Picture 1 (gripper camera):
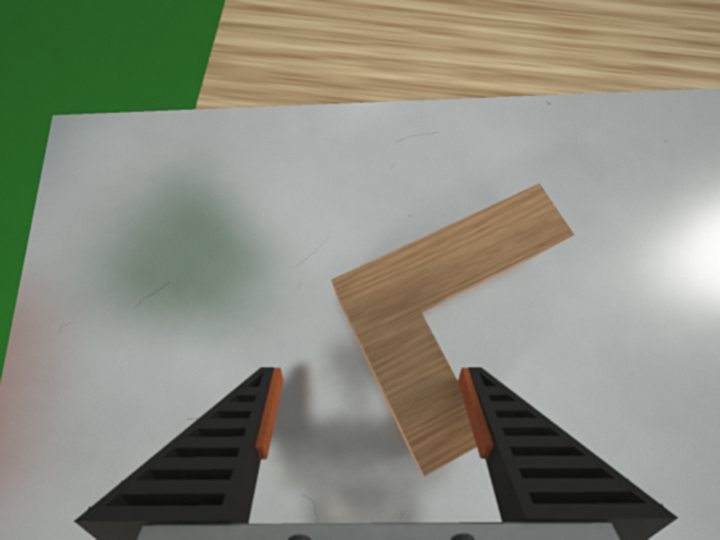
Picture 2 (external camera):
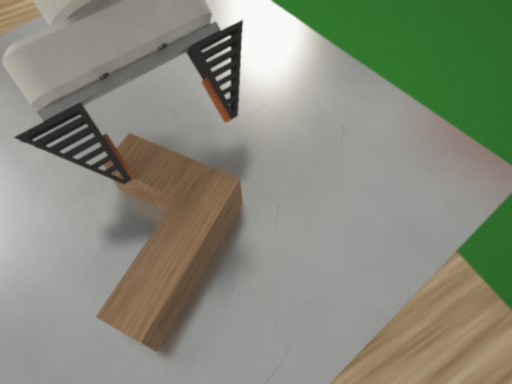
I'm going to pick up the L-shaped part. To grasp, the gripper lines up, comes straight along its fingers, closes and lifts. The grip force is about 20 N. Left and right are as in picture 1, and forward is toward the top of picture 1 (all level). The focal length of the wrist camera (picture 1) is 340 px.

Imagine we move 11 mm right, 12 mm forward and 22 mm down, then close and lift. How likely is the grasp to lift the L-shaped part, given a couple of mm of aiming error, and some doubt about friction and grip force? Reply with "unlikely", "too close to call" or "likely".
likely

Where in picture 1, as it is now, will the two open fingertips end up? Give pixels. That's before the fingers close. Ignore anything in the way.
(320, 341) and (466, 341)

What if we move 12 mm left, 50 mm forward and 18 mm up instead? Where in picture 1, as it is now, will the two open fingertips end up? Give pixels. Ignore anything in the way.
(243, 220) and (427, 221)
